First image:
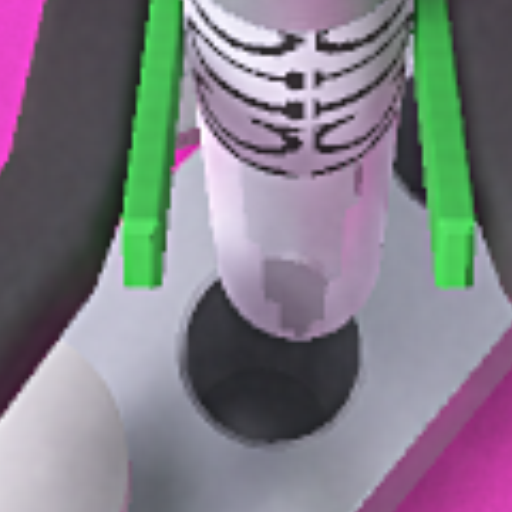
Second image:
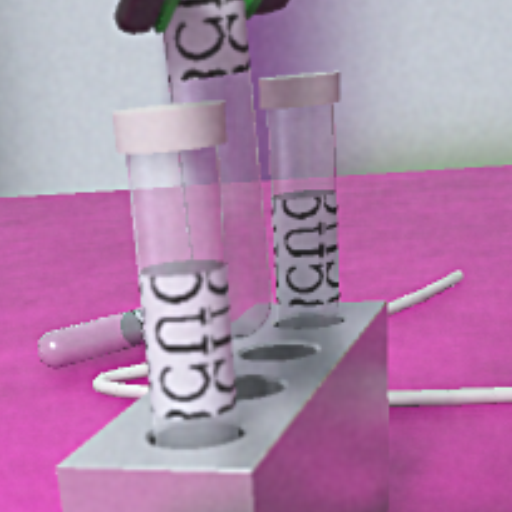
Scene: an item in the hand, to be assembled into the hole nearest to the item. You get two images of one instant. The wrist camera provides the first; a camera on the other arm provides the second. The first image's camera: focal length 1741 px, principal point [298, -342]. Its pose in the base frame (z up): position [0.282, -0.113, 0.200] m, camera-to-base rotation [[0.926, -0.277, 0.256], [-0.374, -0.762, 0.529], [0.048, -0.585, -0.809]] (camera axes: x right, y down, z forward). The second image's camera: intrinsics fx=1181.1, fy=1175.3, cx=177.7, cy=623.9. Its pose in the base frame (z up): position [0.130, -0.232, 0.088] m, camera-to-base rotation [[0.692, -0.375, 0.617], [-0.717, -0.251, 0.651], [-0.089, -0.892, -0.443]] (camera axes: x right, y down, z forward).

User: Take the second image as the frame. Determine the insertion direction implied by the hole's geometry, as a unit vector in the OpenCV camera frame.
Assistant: [0.09, 0.89, 0.44]

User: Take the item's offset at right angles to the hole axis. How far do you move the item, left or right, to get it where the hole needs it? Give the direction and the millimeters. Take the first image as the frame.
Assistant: 1.4 mm left

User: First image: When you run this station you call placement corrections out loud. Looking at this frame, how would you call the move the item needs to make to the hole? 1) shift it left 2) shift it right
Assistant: 1

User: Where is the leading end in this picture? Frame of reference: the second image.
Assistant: [238, 337]

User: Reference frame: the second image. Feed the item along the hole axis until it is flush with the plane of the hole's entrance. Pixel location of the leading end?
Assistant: [241, 381]

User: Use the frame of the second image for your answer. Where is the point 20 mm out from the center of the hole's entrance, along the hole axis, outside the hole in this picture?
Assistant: [234, 286]

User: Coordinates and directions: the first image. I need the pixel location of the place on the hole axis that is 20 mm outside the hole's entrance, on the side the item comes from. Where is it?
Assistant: [281, 285]

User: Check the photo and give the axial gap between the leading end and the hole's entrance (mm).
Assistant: 9.2 mm

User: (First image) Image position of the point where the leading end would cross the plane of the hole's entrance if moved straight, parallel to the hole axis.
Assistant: [294, 302]

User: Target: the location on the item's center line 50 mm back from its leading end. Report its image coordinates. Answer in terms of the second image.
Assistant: [208, 66]

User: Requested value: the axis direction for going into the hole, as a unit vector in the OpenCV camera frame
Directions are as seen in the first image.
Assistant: [-0.05, 0.59, 0.81]

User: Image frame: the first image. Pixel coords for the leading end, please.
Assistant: [298, 274]

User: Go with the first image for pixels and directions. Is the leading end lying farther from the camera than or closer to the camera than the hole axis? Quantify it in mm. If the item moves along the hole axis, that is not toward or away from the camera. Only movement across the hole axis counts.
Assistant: farther, 4.4 mm

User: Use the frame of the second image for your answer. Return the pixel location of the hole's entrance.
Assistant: [241, 387]

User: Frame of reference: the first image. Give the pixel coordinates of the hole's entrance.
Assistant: [273, 345]

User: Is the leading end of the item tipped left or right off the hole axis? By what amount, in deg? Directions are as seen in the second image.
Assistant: right, 2°

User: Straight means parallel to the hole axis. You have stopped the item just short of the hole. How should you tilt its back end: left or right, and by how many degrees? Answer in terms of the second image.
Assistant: Right, 2°
